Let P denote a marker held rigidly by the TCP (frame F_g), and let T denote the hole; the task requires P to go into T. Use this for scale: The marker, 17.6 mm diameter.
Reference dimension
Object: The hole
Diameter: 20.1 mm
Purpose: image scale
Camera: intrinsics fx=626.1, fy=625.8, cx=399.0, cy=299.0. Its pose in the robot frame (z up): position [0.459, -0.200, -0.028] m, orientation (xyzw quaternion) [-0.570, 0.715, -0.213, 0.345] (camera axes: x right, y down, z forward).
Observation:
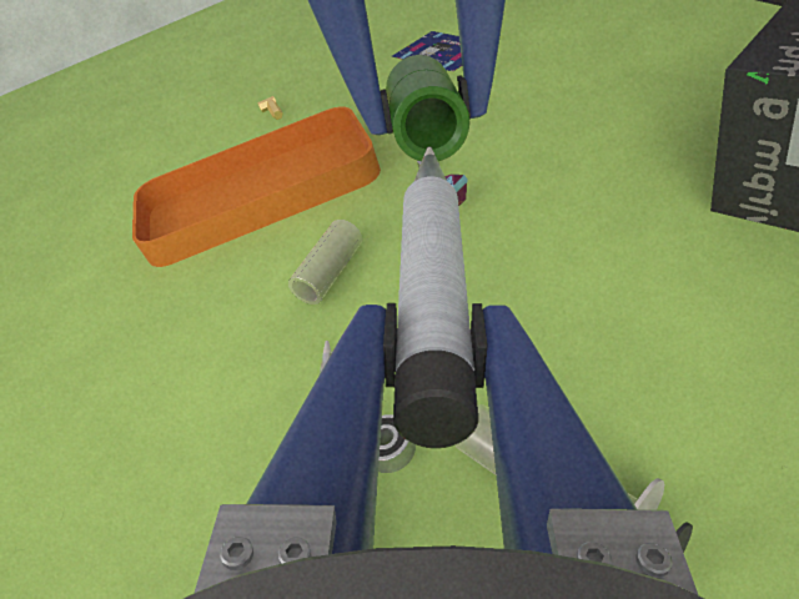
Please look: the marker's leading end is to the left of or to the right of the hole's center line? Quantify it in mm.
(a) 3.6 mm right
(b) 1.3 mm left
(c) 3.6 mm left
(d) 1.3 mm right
c

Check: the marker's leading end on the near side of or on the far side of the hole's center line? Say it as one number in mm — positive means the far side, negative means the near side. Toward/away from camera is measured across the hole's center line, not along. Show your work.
Leading end at (429, 149), hole at (431, 125)
Gap along the axis ≈ 8.2 mm
Pushed straight in, it lands at (427, 142)
Its miss has a component of 13.7 px to the far side
Scale that way ≈ 2.51 px/mm
Offset = 13.7 / 2.51 = 5.5 mm
Answer: 5.5

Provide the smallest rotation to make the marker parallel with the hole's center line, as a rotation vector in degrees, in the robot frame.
[1, 3, 6]

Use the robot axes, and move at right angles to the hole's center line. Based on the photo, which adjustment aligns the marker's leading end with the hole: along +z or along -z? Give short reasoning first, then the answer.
Move right ≈ 3.6 mm, along [0.01, -1.00, 0.08]
Move to the far side ≈ -5.5 mm, along [-0.17, -0.08, -0.98]
z: 3.6 × 0.08 + -5.5 × -0.98 = 5.7 mm
Answer: +z

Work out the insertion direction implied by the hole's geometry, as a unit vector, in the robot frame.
[0.99, 0.00, -0.17]

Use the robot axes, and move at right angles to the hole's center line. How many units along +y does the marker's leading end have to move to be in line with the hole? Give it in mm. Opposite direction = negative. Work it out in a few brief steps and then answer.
Move right ≈ 3.6 mm, along [0.01, -1.00, 0.08]
Move to the far side ≈ -5.5 mm, along [-0.17, -0.08, -0.98]
y: 3.6 × -1.0 + -5.5 × -0.08 = -3.2 mm
Answer: -3.2

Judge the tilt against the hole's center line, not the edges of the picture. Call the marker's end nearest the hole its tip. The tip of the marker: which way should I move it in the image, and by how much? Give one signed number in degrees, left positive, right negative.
7°

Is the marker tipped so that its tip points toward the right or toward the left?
Its tip points toward the right.

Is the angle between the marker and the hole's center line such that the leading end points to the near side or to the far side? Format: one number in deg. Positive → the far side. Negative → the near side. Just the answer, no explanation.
-2

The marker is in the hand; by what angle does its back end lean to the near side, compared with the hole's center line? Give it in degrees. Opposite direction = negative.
-2
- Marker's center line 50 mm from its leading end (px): (430, 214)
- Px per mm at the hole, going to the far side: 2.5
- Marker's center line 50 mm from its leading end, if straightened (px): (446, 203)
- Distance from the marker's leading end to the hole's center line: 6.5 mm
